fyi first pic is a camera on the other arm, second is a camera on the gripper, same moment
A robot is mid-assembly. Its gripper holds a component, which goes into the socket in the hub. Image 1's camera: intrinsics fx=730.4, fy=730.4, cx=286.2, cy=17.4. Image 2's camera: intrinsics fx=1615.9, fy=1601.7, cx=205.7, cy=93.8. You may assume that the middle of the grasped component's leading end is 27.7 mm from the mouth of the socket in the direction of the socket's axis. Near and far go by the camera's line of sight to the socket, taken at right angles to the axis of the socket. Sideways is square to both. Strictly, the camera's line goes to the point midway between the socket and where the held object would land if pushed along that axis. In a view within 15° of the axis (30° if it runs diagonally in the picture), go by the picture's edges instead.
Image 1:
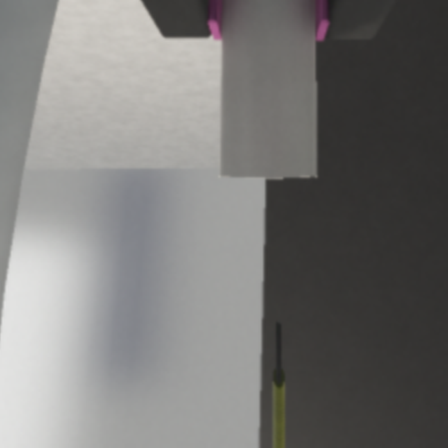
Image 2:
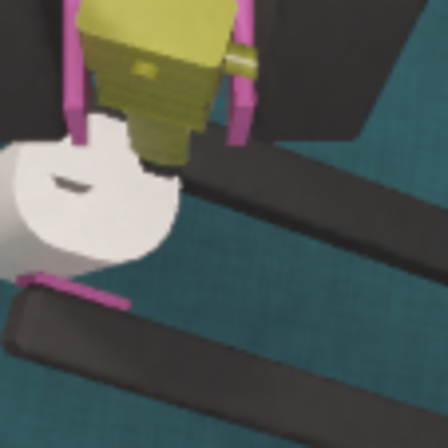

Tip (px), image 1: x=278, y=328
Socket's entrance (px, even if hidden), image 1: x=273, y=174
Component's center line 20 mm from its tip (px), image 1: x=279, y=426
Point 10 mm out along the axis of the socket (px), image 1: x=273, y=227
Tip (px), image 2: x=158, y=172
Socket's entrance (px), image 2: x=71, y=186
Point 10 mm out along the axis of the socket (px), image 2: x=91, y=176
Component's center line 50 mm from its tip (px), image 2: x=157, y=46
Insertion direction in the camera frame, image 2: [-0.32, 0.18, 0.93]
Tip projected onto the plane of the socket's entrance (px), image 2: x=95, y=200
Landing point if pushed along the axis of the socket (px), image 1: x=278, y=175
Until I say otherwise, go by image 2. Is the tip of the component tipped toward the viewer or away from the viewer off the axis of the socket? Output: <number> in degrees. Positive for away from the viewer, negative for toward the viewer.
13
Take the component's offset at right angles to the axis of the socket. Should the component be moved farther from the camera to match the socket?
No
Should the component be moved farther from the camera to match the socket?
No
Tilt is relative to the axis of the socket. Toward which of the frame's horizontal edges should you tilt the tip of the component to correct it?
Toward the top edge
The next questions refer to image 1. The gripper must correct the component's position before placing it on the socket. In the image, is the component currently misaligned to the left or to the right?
To the right
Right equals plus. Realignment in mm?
-0.9 mm
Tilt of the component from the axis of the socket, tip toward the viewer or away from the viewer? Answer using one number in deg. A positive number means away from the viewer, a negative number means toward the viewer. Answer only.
-18
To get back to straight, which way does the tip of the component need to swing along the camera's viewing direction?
Away from the camera
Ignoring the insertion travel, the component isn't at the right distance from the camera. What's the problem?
It's too close to the camera.
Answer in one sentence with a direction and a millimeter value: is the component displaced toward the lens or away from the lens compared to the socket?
It is displaced 3.5 mm toward the lens.
